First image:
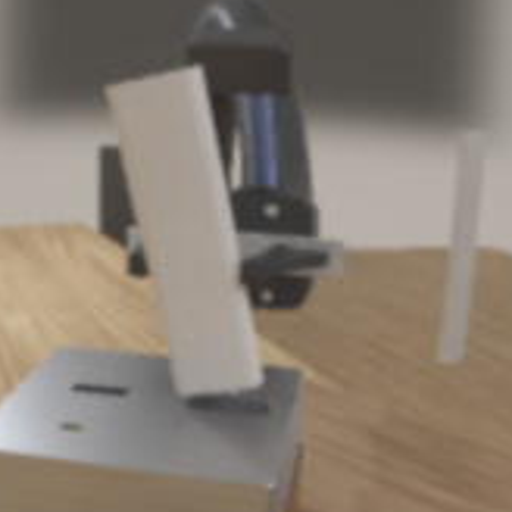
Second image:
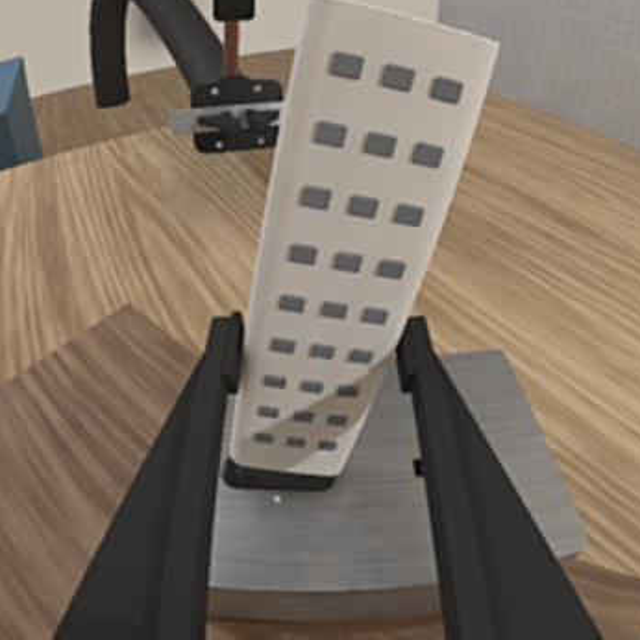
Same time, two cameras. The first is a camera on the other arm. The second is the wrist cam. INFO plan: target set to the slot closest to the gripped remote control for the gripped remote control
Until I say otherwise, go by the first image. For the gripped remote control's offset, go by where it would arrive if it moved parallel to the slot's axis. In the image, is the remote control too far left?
Yes
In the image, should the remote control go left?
No
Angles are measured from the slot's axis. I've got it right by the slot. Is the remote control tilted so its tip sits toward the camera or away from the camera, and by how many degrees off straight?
Tip toward the camera, 2°
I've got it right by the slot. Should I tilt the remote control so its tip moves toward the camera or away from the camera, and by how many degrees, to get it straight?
Tip away from the camera, 2°
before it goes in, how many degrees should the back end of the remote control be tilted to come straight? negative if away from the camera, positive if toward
+2°
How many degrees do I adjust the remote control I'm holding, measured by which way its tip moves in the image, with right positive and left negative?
-12°
